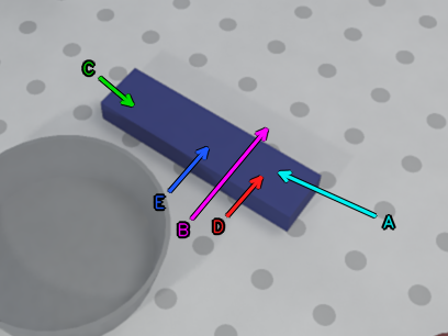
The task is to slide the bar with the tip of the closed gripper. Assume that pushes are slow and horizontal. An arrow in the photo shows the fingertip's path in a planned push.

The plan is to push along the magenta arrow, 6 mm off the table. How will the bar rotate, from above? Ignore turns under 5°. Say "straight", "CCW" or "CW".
CCW
